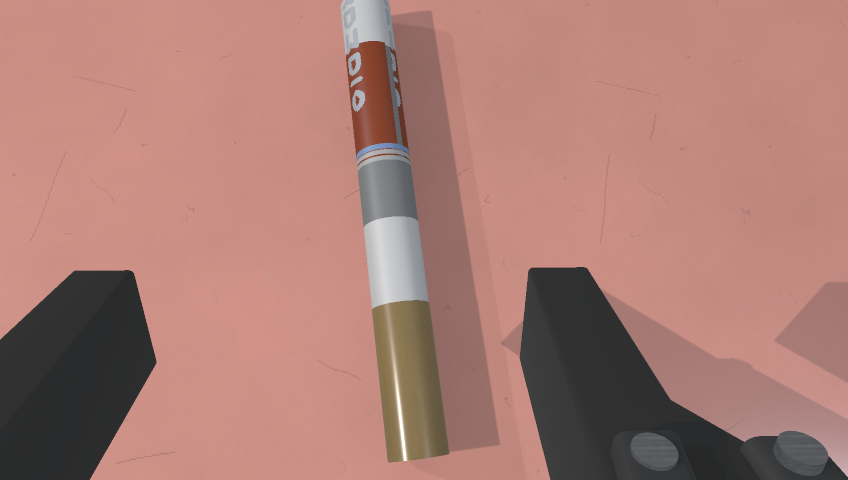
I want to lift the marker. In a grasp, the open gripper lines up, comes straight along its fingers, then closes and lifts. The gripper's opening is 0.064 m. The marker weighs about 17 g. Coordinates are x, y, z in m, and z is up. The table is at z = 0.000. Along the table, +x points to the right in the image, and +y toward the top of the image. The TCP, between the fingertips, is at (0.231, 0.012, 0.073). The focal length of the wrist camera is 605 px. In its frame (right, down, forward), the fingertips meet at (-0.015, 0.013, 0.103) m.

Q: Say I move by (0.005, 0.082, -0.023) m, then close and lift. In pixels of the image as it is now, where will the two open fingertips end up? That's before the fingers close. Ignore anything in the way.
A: (251, 0) and (512, 1)

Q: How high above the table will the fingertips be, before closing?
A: 0.050 m

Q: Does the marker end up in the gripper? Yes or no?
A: No

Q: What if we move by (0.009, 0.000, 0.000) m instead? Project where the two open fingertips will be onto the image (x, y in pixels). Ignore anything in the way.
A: (202, 319) and (578, 316)

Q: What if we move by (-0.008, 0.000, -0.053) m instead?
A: (201, 354) and (454, 352)

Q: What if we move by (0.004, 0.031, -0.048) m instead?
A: (253, 231) and (499, 230)
